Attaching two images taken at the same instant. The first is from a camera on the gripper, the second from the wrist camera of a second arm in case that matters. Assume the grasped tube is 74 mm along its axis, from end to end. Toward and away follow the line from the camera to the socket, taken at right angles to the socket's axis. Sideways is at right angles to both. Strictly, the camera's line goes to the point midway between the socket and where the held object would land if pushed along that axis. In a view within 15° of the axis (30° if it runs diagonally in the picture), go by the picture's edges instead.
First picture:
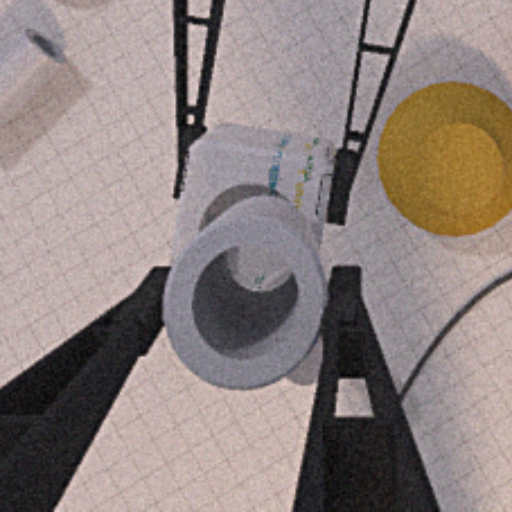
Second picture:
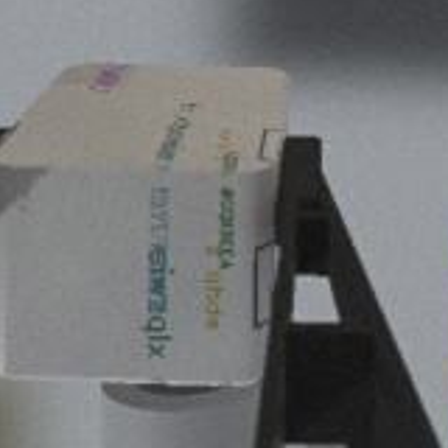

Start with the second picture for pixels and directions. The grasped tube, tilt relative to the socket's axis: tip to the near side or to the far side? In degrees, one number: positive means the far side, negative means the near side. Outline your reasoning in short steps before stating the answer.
Tip at [191, 370]
10 mm back along its center line: [191, 432]
If it were straight, that would be at [190, 424]
The difference has a component of 8.7 px to the near side
At about 3.92 px/mm, that's 8.7 / 3.92 = 2.2 mm
Its rear end leans asin(2.2 / 10) = 13° that way, so its tip points to the far side
Answer: 13
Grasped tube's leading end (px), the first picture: [262, 253]
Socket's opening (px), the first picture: [250, 236]
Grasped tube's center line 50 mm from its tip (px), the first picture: [252, 280]
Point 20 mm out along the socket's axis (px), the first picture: [239, 259]
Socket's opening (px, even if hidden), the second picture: [161, 292]
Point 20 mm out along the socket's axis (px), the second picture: [160, 401]
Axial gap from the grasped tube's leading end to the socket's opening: 13.8 mm
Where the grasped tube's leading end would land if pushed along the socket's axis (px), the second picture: [192, 294]
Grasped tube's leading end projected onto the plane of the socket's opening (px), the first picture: [268, 238]
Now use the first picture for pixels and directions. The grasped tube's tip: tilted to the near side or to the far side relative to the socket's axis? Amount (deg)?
Far side, 13 degrees
